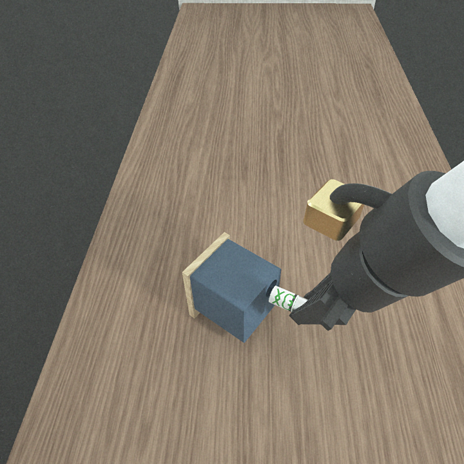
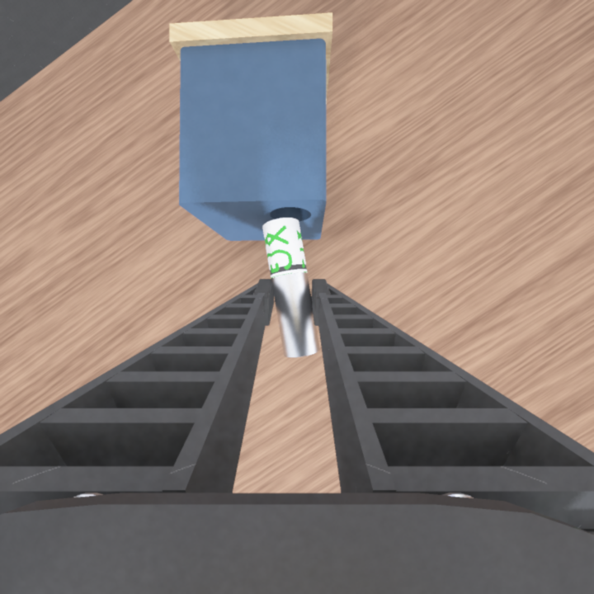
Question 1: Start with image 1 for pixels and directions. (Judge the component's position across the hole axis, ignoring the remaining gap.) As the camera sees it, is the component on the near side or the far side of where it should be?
the near side

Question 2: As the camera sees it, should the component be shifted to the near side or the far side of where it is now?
the far side

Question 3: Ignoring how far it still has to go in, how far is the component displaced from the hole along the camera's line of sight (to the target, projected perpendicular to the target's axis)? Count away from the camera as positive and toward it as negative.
-1.9 mm

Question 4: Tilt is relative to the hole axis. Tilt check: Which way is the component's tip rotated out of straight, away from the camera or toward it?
The tip is rotated 6° toward the camera.

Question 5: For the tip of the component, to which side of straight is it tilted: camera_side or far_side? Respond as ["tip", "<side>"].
["tip", "camera_side"]

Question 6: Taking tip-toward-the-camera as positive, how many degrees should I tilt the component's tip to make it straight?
-6 degrees

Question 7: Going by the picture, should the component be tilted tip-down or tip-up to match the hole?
tip-up

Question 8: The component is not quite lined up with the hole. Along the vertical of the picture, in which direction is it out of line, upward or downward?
Downward

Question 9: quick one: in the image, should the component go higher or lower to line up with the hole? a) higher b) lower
a
